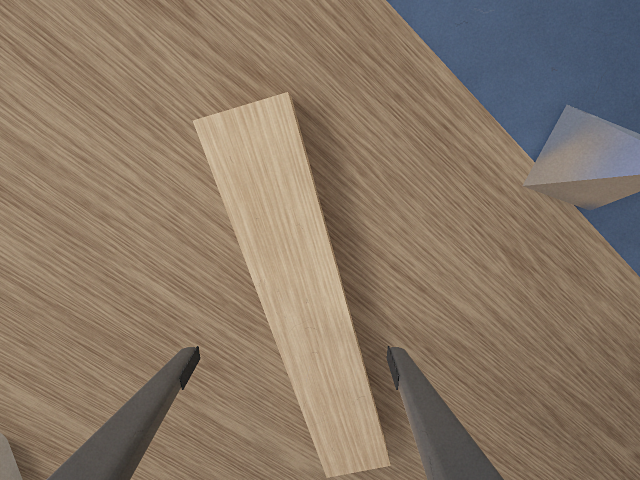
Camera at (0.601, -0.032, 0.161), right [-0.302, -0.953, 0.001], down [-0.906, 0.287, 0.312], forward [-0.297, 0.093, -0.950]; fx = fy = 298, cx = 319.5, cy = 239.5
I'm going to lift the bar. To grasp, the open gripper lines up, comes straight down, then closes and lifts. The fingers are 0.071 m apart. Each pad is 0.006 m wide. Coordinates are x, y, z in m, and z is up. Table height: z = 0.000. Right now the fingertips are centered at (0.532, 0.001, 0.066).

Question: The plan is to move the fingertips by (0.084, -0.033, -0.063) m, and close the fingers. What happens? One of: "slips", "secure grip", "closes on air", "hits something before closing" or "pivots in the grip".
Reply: hits something before closing

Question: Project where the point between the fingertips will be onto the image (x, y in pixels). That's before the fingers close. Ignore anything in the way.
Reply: (312, 110)
